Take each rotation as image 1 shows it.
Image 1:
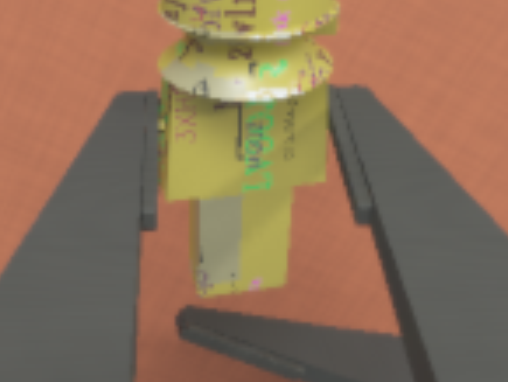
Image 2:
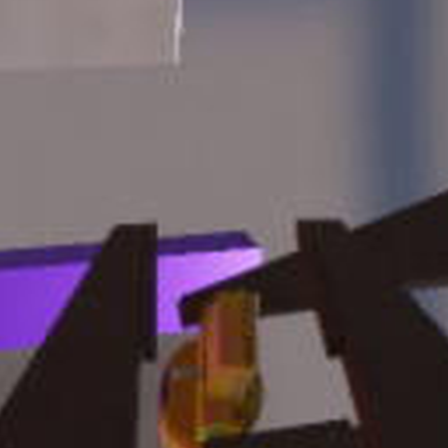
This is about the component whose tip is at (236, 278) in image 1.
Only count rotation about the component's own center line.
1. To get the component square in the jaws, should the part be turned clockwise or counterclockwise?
clockwise
